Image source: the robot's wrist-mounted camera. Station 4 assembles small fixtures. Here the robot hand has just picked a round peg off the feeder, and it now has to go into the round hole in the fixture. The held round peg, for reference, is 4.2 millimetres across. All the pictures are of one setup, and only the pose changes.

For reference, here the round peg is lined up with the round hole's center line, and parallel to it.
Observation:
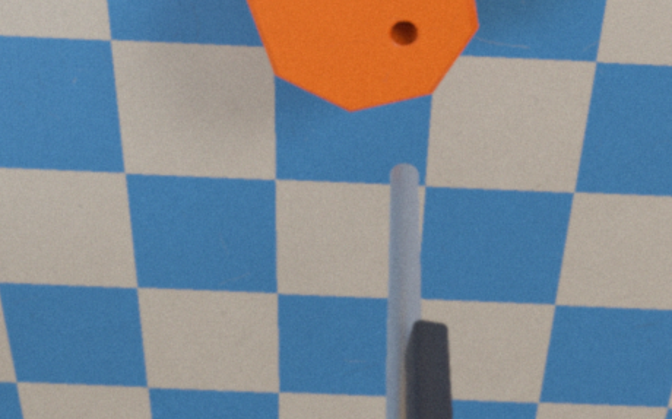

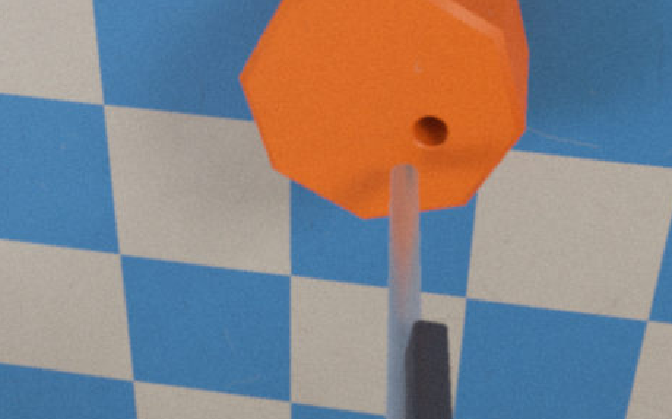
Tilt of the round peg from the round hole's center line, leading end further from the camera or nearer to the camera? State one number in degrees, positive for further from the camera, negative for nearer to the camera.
0
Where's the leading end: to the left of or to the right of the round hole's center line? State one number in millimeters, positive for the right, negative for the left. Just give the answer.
-2.5
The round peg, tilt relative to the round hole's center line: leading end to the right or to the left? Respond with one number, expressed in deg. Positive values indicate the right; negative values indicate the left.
-7
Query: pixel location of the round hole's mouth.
x=430, y=132
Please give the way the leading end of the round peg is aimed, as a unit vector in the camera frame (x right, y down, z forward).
[0.01, -0.51, 0.86]

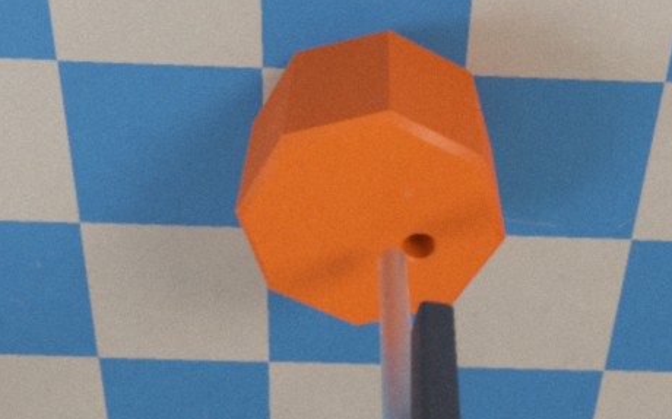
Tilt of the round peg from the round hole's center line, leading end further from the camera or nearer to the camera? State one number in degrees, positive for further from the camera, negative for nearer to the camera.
+18
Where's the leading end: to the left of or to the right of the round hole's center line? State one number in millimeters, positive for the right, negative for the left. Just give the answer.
-4.3
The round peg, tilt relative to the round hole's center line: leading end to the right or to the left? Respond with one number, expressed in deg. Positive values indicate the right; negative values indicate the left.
-1
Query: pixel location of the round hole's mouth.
x=419, y=247
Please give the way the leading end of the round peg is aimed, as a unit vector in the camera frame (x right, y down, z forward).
[-0.02, -0.22, 0.97]

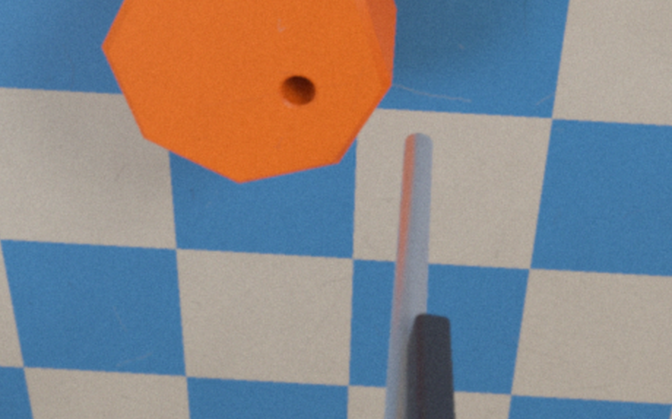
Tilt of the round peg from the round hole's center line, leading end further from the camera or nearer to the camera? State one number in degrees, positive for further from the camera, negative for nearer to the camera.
-7
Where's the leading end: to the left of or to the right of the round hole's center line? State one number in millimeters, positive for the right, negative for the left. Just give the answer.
+18.4
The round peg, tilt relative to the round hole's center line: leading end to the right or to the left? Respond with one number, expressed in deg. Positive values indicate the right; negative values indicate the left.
+1
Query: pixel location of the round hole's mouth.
x=298, y=92
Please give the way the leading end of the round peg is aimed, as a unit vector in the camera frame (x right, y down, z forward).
[0.06, -0.61, 0.79]

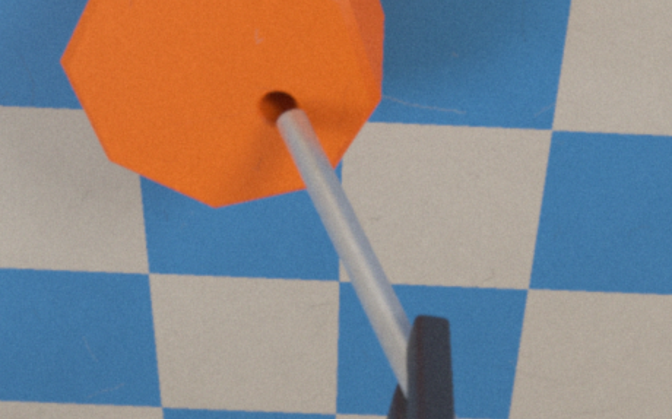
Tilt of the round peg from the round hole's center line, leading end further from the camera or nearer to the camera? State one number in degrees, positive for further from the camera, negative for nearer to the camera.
-17
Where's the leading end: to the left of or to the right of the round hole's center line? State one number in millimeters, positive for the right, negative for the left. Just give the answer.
+2.0
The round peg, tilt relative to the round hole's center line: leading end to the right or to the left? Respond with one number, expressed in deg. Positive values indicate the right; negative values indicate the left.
-29
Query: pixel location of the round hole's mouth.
x=278, y=108
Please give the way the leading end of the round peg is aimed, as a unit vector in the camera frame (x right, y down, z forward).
[-0.42, -0.73, 0.54]

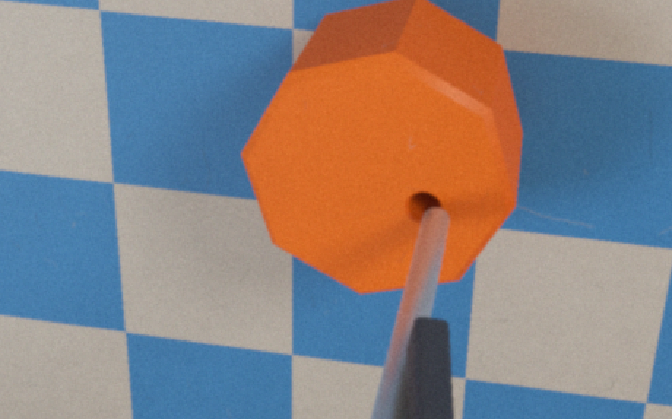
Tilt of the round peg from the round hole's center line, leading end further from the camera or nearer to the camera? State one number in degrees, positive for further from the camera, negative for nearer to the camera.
+5
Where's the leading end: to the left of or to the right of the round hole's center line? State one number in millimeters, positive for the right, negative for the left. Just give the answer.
+2.2
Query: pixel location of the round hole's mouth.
x=424, y=208
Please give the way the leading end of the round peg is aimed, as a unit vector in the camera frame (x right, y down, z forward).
[0.14, -0.33, 0.93]

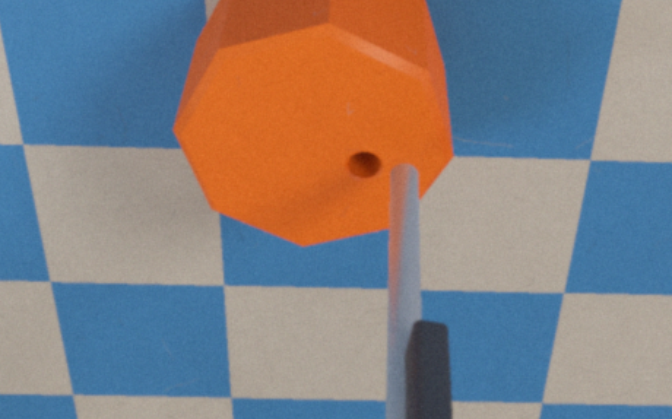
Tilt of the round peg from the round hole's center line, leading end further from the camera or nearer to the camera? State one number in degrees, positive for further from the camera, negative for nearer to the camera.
+4
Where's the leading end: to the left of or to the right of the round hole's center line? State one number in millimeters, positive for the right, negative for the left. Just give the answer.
+6.0
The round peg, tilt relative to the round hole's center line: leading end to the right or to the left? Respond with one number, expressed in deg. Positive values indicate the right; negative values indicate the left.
+1
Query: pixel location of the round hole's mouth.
x=364, y=166
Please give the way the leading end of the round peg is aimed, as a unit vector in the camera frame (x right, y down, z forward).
[0.01, -0.51, 0.86]

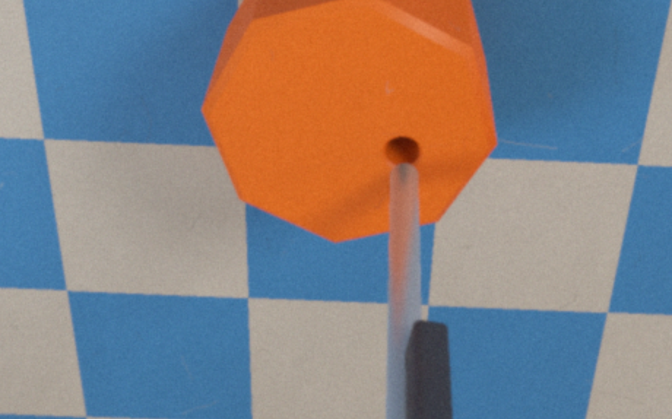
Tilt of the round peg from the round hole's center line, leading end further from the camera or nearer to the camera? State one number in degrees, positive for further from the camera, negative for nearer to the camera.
0
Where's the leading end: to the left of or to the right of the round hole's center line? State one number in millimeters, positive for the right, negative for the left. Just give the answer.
+0.3
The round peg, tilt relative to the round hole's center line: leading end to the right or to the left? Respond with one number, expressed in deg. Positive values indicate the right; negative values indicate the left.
0
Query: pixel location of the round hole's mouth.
x=402, y=153
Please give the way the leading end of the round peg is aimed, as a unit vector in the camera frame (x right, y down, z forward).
[0.01, -0.51, 0.86]
